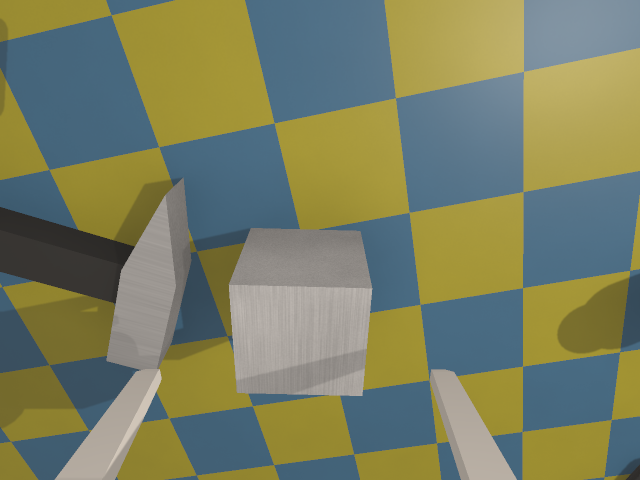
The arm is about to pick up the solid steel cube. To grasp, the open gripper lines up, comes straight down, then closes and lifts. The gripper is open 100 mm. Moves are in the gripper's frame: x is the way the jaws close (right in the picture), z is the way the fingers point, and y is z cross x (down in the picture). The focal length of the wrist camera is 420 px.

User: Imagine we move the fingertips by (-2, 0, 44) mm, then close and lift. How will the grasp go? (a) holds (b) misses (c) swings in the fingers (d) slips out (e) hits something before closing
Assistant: a

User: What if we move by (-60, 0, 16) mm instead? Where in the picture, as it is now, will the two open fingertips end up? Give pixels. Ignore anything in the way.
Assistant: (27, 345) and (272, 345)

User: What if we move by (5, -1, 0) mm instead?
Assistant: (173, 370) and (444, 371)
